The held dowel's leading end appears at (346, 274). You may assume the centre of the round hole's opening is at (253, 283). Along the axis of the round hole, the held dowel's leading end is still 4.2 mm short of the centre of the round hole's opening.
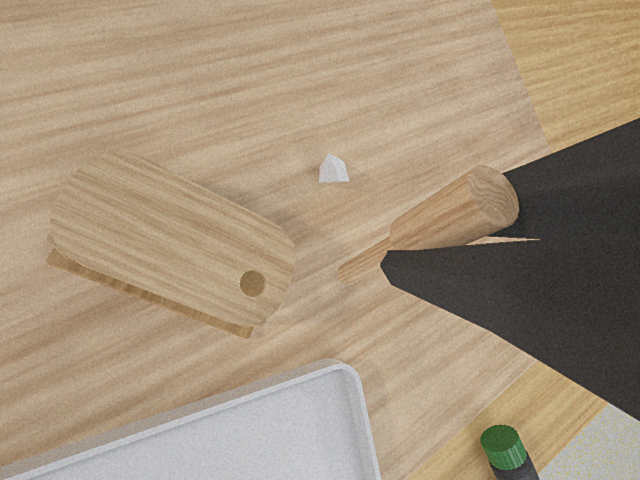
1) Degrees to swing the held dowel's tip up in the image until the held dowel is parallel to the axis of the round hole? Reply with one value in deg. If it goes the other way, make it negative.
7
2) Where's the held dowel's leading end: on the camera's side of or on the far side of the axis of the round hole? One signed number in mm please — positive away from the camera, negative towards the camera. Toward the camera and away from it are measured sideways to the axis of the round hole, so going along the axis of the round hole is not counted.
40.1
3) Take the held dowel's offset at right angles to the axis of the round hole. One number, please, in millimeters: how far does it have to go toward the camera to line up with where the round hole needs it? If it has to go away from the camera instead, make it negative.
+40.1 mm
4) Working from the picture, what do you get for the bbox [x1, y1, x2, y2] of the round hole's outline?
[239, 270, 266, 296]
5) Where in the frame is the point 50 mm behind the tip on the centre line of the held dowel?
(418, 235)
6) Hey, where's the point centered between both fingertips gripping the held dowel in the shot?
(404, 242)
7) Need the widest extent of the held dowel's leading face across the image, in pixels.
20 px
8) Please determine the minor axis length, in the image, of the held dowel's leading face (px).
17 px
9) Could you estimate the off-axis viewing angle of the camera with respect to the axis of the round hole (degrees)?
17 degrees
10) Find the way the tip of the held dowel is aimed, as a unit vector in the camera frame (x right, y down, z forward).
[-0.40, 0.33, 0.85]
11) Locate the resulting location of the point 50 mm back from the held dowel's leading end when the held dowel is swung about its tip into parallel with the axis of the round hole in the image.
(424, 253)
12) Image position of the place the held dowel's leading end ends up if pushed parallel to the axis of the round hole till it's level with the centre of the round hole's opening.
(342, 276)
